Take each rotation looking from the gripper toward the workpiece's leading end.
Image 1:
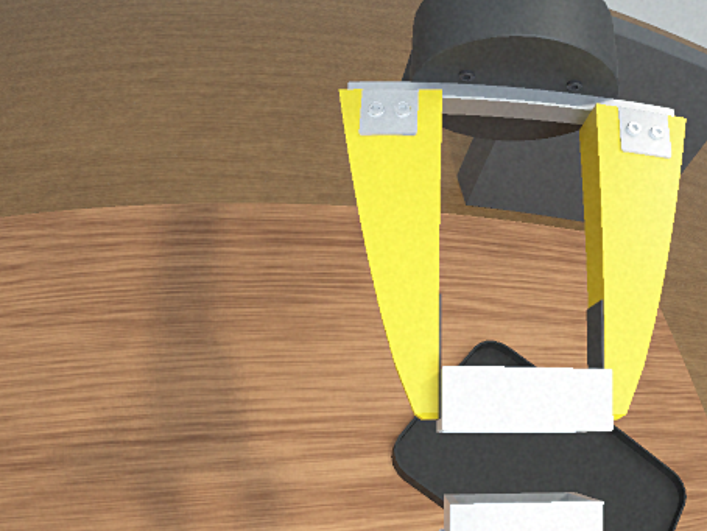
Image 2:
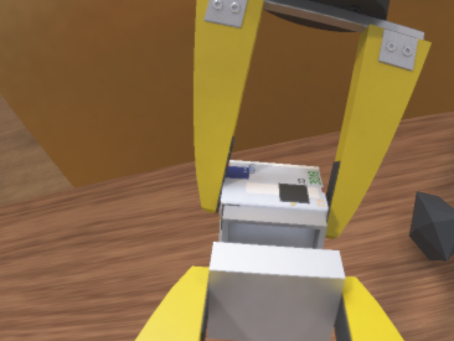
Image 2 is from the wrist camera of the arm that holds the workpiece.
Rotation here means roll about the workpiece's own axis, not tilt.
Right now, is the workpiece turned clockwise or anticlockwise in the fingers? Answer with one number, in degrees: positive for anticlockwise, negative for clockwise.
0
